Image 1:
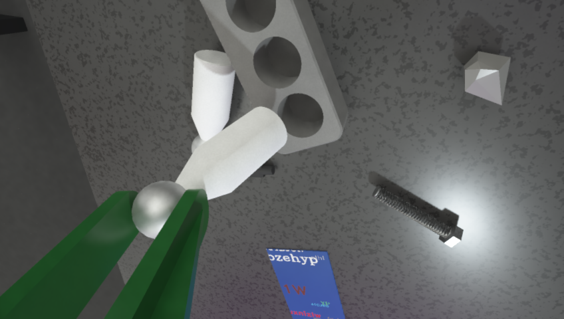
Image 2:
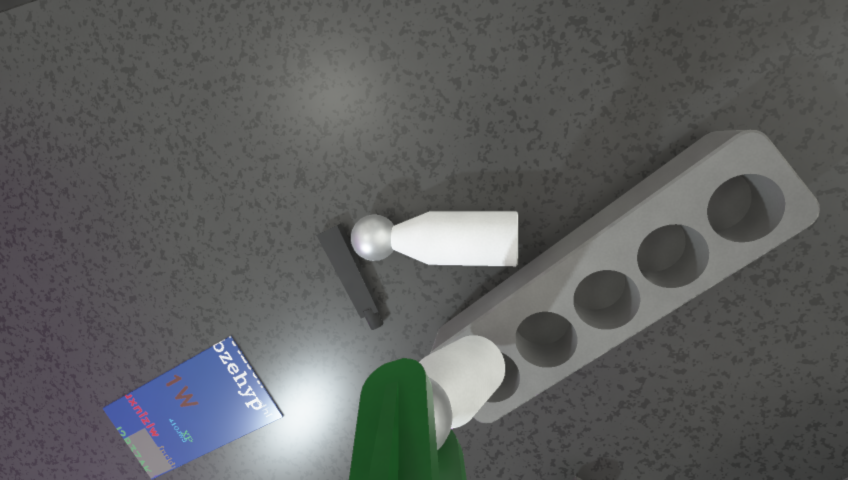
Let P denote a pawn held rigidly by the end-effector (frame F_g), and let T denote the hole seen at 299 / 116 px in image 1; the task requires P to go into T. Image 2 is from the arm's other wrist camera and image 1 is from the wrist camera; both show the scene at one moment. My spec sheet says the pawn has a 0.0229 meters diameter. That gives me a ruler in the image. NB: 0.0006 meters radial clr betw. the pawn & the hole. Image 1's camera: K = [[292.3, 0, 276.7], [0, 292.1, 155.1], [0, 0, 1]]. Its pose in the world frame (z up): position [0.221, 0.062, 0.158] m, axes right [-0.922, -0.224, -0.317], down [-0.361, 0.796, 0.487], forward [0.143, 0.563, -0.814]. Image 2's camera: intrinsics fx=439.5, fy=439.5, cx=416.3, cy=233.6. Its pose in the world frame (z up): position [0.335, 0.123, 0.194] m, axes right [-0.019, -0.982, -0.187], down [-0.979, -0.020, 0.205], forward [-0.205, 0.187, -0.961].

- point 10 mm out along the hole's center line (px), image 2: (489, 389)
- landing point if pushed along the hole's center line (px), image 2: (477, 350)
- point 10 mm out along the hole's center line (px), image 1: (294, 124)
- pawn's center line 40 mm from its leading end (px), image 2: (440, 392)
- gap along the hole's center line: 12.5 mm

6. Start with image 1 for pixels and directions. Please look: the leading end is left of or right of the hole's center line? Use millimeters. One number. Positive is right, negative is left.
-12.4

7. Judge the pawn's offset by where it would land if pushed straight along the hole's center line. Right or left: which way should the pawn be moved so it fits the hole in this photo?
right
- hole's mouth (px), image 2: (490, 376)
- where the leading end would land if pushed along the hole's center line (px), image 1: (276, 117)

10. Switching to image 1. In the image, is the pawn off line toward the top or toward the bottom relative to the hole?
Toward the bottom

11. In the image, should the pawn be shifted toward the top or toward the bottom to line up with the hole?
Toward the top
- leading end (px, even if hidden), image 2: (475, 365)

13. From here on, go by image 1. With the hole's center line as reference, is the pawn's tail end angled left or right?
left

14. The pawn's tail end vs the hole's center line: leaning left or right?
left

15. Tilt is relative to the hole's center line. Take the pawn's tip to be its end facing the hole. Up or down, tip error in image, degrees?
Up 8.2°

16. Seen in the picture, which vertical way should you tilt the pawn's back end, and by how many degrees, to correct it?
Up, 8.2°
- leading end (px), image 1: (268, 127)
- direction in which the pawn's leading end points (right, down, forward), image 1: [0.59, -0.53, 0.61]

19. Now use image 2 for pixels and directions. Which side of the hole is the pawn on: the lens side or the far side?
the lens side
